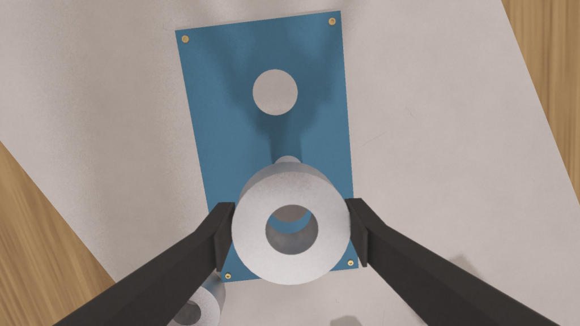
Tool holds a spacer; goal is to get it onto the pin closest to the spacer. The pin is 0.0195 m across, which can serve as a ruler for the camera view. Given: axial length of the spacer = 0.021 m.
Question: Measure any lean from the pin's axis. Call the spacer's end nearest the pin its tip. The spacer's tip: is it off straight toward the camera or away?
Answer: Away, by 3°.
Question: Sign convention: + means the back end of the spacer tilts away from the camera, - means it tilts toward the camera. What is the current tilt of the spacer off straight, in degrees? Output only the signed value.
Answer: -3
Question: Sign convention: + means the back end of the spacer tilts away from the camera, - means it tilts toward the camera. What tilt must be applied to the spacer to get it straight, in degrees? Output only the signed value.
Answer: +3
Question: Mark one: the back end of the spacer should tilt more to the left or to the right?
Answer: left
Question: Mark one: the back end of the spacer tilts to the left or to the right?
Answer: right
